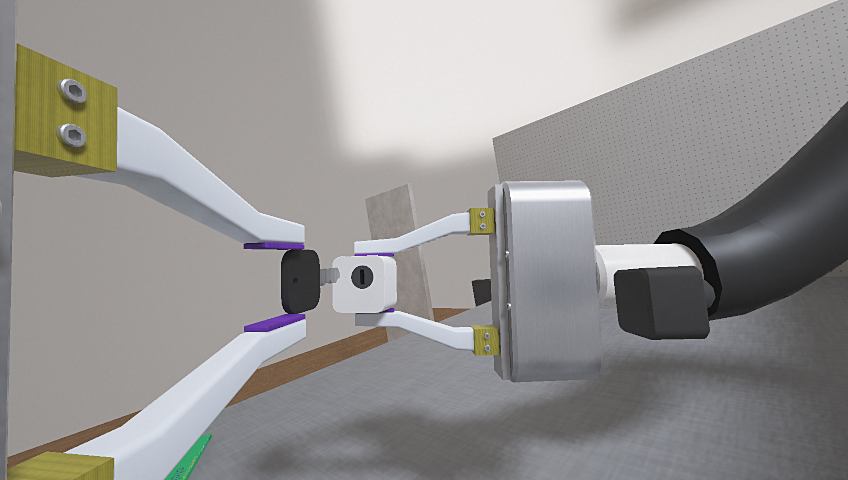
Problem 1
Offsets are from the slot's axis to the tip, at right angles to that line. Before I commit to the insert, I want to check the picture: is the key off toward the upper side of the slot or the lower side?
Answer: It's off toward the upper side in the picture.
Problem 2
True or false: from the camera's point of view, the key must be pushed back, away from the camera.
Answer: False
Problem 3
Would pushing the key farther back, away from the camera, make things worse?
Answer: Yes
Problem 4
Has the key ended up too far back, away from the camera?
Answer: Yes
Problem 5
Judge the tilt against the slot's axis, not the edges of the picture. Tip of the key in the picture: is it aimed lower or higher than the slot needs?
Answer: higher
